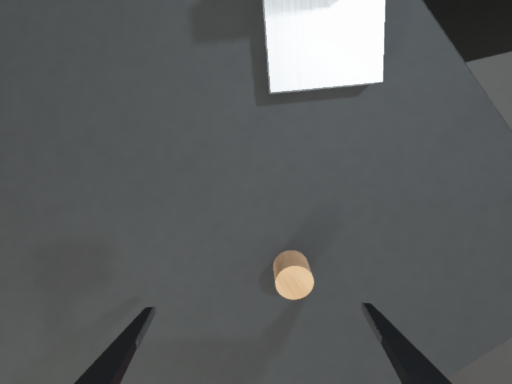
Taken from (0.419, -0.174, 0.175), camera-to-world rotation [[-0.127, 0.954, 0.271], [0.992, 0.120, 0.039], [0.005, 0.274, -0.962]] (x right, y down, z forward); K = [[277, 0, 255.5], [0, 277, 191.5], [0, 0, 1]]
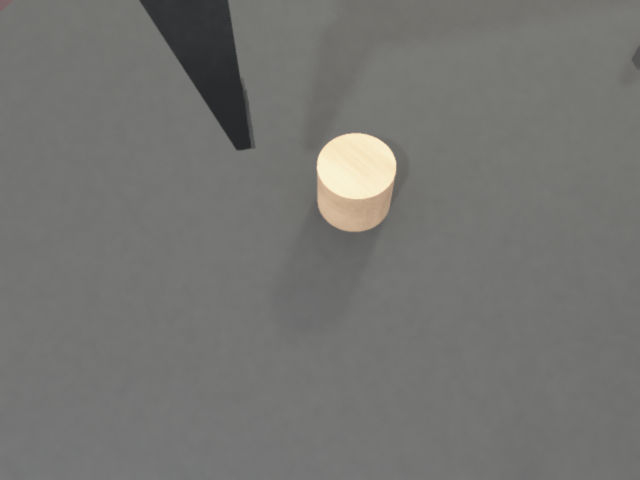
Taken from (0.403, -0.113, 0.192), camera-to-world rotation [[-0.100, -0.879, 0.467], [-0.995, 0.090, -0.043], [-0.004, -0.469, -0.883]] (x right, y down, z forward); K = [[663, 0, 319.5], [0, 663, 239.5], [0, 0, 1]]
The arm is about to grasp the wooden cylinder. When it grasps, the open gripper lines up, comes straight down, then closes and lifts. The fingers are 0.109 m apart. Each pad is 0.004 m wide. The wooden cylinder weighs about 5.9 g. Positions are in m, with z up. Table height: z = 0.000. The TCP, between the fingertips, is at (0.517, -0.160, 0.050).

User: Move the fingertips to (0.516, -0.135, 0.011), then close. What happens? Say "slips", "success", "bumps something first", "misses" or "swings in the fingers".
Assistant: success

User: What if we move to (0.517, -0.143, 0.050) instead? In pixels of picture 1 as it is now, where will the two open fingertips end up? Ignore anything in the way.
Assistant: (186, 312) and (391, 308)

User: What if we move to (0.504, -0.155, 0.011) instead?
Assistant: (183, 253) and (349, 250)

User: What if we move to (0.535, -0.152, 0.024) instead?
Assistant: (180, 305) and (350, 302)

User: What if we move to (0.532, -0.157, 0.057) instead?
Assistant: (155, 343) and (363, 339)

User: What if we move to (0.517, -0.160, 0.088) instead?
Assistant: (123, 373) and (395, 368)

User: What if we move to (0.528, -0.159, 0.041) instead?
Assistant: (161, 314) and (351, 311)

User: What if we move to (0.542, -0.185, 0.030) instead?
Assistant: (124, 316) and (299, 313)

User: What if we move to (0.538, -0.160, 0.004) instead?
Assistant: (177, 289) and (329, 286)
